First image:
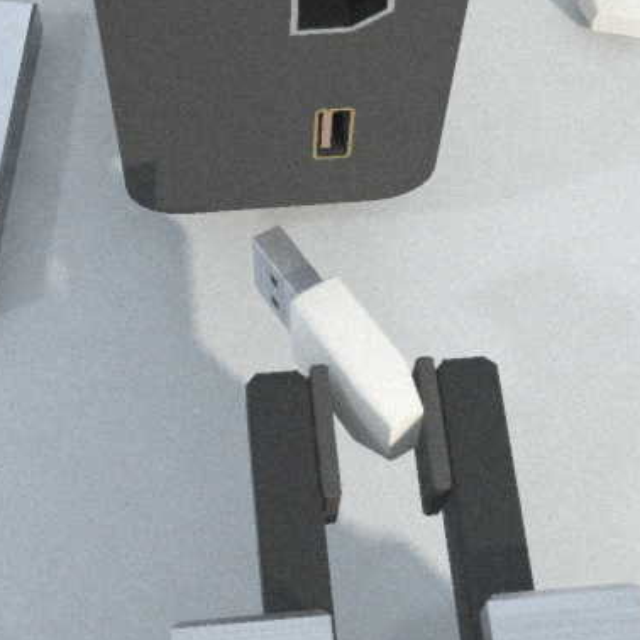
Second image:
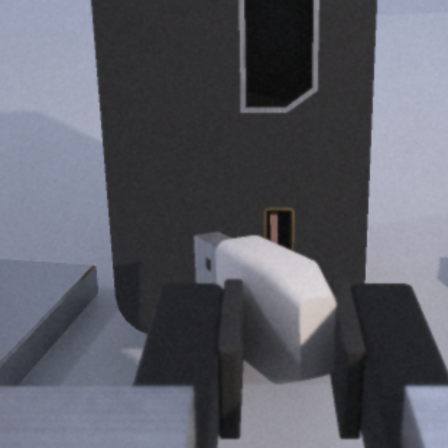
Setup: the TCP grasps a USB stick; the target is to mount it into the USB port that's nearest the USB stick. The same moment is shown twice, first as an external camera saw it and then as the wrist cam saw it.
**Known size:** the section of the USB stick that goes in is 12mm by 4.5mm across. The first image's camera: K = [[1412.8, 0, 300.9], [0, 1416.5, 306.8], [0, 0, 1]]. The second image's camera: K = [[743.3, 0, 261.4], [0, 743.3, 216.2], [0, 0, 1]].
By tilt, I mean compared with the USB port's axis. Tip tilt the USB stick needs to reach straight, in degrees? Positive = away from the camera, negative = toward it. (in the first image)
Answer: -5°

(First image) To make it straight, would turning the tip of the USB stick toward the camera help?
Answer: Yes

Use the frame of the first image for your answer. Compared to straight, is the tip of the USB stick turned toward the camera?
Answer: No

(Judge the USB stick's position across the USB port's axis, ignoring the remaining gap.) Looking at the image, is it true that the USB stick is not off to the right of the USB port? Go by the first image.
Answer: Yes

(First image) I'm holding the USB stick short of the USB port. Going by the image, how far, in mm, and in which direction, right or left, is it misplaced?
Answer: 11 mm, left

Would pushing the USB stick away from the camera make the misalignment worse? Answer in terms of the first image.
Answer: No

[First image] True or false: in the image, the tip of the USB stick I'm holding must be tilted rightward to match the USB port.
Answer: True

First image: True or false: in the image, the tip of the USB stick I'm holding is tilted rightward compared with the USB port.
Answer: False
